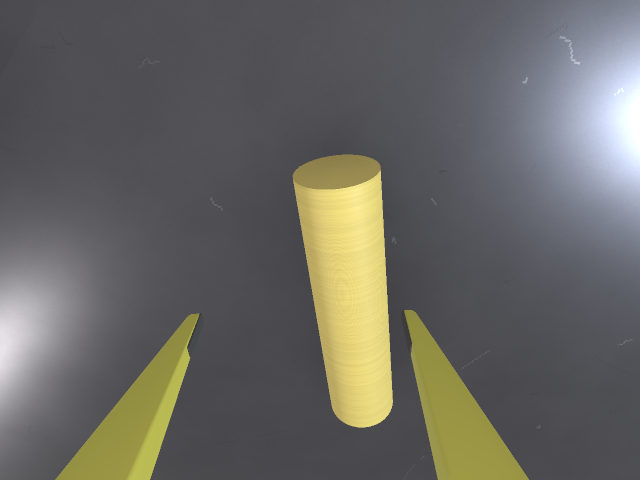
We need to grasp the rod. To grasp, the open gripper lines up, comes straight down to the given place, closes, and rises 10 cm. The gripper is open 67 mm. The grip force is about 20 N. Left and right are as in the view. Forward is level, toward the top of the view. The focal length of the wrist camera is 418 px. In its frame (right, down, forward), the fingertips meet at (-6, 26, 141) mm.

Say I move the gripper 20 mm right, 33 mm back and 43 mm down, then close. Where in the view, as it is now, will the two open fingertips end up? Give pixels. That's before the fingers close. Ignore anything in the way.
(278, 309) and (422, 306)

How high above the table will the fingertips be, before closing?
19 mm

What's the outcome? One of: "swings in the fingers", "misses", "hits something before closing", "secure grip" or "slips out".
secure grip

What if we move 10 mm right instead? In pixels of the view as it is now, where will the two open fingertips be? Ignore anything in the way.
(233, 317) and (432, 314)

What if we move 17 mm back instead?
(209, 352) and (396, 349)
